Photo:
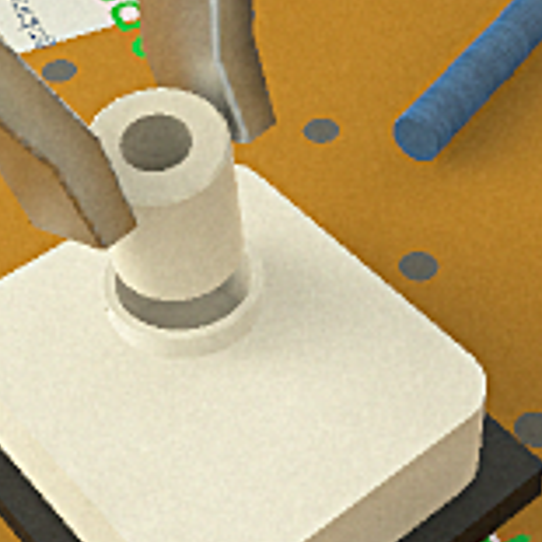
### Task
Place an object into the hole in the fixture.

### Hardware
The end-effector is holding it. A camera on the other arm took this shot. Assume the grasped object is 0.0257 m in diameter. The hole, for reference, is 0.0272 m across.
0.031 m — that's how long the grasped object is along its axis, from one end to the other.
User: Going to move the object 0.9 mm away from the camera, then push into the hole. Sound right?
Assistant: No. Swing the object's top 2° right and 9° away from the camera, pivoting on its leading end. Then make that move, and push it straight in.
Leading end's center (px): [177, 243]
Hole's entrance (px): [183, 277]
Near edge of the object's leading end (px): [185, 299]
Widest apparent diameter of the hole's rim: 138 px
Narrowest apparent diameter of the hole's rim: 102 px
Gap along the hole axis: 10.8 mm
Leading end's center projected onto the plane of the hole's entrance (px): [182, 280]
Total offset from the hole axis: 1.0 mm
